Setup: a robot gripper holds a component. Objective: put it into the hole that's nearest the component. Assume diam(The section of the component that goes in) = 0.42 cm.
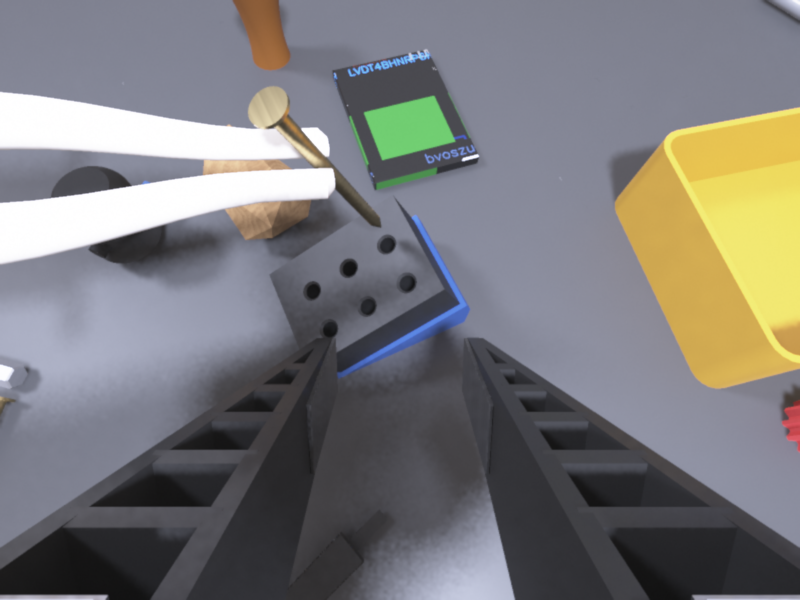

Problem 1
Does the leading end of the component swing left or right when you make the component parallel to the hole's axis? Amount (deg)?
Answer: Right, 1.4°
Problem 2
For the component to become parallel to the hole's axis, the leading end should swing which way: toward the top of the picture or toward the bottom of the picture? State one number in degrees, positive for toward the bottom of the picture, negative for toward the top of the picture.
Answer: -1.1
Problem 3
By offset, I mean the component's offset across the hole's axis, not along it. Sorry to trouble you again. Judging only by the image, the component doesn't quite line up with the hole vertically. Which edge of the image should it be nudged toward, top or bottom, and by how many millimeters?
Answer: Bottom, 3.5 mm
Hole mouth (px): (386, 244)
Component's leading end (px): (380, 227)
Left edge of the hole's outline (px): (379, 245)
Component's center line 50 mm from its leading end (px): (311, 152)
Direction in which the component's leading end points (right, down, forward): [0.30, 0.21, 0.93]
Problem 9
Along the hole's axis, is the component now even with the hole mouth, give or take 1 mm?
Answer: No
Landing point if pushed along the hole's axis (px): (389, 235)
